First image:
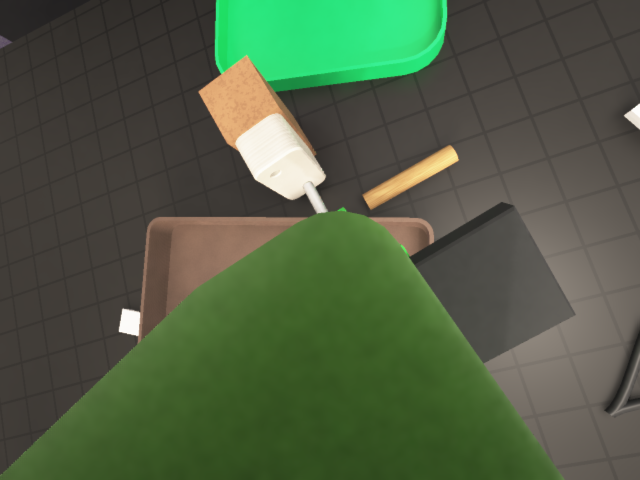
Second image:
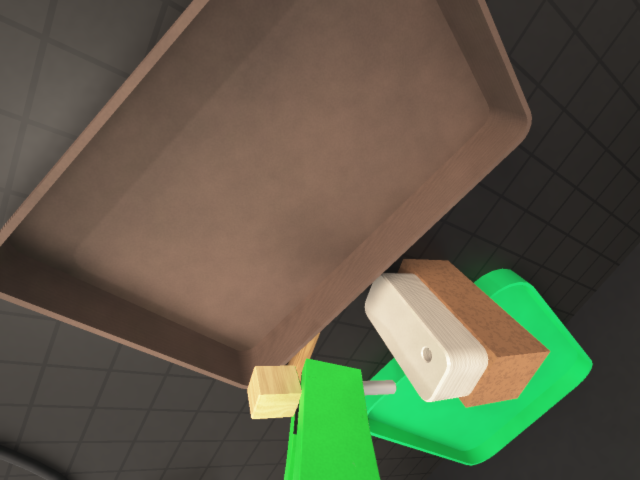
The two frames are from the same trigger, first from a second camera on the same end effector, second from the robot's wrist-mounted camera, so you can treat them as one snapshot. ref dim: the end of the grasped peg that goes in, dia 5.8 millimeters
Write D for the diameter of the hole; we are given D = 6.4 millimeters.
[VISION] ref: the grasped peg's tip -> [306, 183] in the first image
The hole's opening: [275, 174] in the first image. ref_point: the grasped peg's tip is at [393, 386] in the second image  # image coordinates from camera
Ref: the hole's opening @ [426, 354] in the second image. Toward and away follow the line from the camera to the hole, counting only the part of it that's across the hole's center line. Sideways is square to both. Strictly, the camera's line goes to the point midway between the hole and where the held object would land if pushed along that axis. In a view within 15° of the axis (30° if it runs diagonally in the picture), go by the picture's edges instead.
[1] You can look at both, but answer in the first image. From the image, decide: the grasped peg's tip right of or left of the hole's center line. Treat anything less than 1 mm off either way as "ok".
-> right
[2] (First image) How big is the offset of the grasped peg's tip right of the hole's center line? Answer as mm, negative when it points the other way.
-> 12.0
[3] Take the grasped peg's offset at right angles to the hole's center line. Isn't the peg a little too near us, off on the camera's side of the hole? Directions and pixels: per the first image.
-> Yes
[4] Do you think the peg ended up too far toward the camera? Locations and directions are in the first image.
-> Yes
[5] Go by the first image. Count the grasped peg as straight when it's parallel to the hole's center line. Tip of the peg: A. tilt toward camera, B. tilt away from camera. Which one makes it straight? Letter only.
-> B
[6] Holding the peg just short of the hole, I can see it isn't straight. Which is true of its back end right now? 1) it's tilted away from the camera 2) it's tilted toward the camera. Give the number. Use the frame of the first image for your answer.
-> 1
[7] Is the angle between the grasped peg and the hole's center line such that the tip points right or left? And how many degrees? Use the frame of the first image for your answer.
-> 3° right
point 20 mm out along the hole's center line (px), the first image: [293, 203]
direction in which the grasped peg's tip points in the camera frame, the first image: [-0.46, -0.87, 0.15]
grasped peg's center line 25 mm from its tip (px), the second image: [344, 388]
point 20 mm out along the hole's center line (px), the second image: [390, 358]
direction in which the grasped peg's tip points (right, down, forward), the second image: [0.91, 0.13, 0.39]
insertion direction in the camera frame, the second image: [0.91, 0.06, 0.41]
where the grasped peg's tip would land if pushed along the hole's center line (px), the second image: [422, 383]
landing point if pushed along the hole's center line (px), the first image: [291, 158]
